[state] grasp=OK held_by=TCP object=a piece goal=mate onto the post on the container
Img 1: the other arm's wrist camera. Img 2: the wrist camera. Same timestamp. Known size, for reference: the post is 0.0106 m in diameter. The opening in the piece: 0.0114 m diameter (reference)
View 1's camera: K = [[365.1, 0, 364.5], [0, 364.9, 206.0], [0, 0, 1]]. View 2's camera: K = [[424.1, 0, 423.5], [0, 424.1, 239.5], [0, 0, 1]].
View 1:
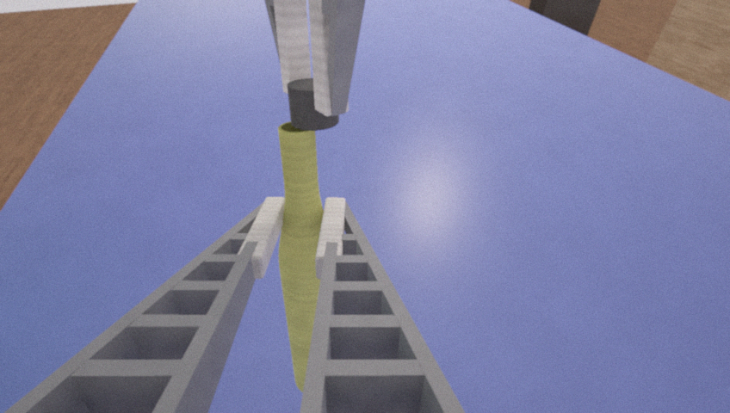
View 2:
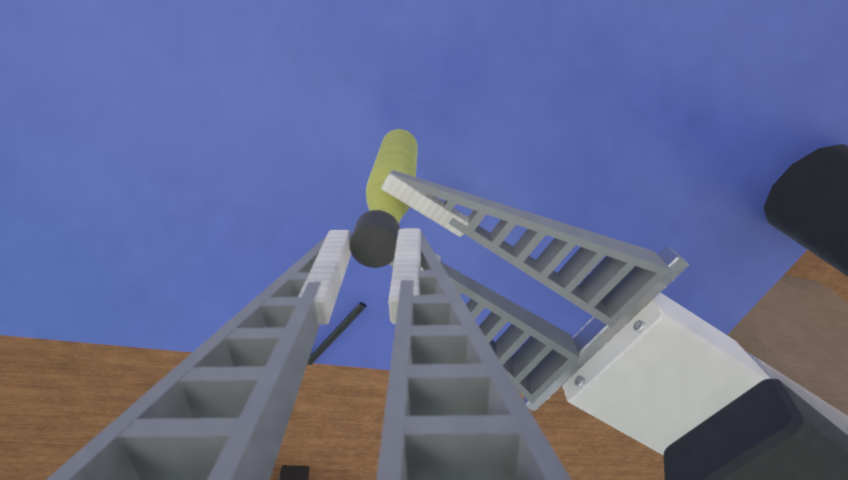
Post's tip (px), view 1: [296, 126]
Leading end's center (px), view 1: [315, 122]
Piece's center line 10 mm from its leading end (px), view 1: [312, 87]
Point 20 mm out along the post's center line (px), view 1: [290, 52]
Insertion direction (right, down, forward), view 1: [-0.02, 0.84, 0.54]
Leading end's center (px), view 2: [377, 230]
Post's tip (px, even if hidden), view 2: [379, 246]
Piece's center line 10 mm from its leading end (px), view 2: [374, 245]
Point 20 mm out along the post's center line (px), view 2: [371, 280]
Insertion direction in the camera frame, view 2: [0.00, -0.46, 0.89]
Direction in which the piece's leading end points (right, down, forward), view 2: [0.01, -0.47, 0.88]
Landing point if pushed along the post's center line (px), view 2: [377, 229]
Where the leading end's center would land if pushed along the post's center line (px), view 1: [315, 123]
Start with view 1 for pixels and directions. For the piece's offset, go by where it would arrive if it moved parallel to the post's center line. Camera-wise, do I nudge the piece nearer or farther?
nearer
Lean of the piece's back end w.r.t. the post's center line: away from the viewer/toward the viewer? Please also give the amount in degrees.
0.2° away
